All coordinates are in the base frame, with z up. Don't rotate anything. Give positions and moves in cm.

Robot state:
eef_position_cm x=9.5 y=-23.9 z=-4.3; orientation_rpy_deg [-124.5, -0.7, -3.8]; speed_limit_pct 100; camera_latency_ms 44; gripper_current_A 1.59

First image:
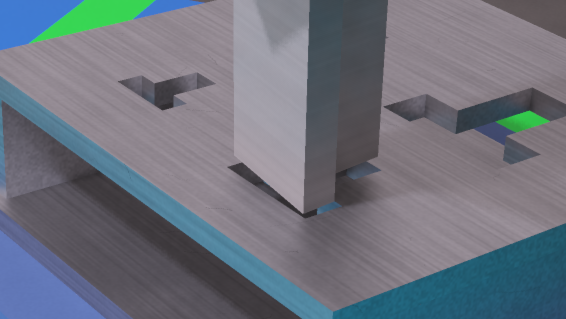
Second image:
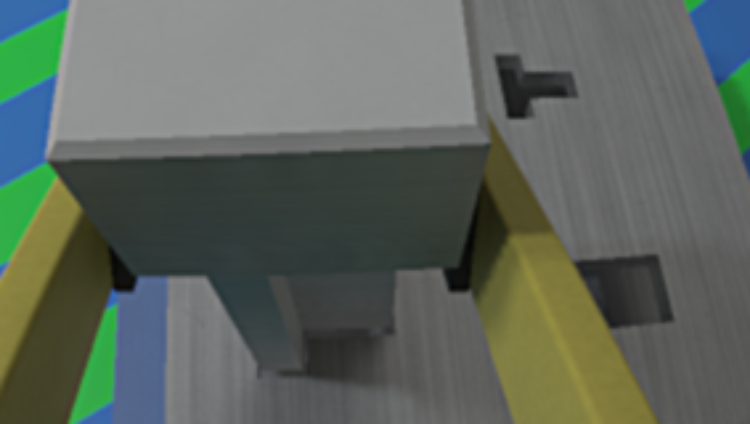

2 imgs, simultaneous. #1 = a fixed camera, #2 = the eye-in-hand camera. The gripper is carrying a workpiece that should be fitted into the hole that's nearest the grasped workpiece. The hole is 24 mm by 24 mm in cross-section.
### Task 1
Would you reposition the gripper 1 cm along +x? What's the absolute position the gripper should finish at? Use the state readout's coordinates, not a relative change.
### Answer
x=10.5 y=-23.9 z=-4.3
